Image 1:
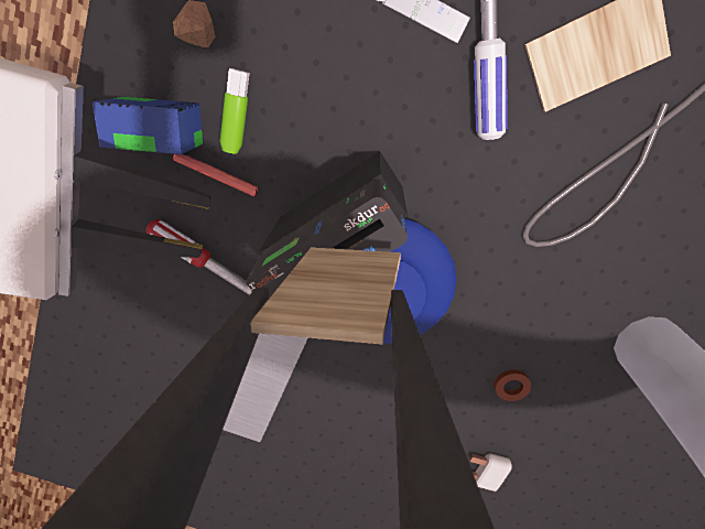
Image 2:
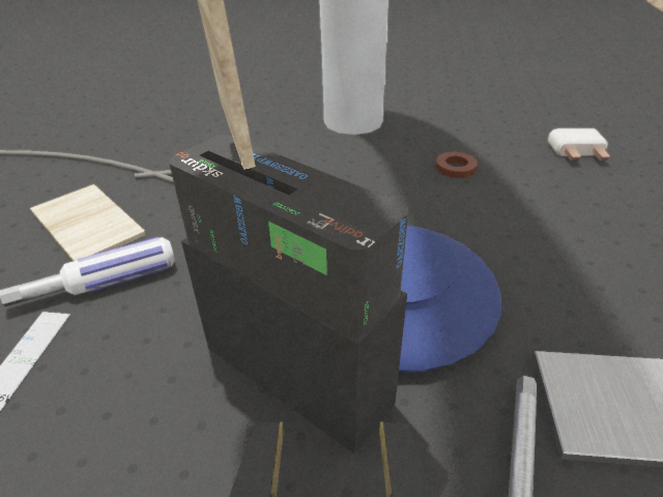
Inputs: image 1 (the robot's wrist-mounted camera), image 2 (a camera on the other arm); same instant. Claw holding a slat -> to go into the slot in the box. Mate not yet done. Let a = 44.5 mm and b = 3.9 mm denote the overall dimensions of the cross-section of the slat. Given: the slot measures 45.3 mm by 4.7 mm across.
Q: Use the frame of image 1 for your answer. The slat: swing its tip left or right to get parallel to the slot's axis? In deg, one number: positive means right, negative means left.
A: -7
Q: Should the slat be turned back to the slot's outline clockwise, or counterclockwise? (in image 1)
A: counterclockwise
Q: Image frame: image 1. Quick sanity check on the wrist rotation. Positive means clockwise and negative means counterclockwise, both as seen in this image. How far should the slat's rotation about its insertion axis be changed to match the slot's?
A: -34°
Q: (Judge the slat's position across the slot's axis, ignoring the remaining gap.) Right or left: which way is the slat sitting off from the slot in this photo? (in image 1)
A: right
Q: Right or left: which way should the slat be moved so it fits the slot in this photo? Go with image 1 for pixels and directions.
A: left
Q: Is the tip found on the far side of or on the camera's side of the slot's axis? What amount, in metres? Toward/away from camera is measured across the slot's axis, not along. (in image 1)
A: 0.0014 m to the camera's side
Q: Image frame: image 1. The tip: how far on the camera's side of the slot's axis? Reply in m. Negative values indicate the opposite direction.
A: +0.0014
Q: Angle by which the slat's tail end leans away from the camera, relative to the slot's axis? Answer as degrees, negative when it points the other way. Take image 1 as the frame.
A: -3
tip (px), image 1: (355,253)
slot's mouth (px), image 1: (345,244)
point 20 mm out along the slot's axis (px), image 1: (342,260)
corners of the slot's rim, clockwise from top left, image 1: (307,262), (379,218), (384,225), (313,269)
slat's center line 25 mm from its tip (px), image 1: (345,272)
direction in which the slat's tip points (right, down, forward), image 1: [0.16, -0.35, 0.92]
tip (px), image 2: (236,131)
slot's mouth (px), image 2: (245,171)
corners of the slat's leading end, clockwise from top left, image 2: (220,101), (230,99), (255,167), (243,169)
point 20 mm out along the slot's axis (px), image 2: (238,117)
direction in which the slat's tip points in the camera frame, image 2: [0.05, 0.69, 0.72]
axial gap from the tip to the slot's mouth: 0.0126 m
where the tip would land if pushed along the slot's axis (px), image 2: (241,164)
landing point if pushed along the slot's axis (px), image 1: (356,243)
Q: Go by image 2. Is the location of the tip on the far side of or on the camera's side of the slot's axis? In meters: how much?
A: 0.0056 m to the far side
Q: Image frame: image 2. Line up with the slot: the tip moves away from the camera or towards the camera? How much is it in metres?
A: 0.0056 m towards
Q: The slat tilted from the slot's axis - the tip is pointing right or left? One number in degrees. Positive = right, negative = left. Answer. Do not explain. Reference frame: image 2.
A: +3
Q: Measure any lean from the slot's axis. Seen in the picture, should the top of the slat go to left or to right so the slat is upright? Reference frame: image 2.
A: right
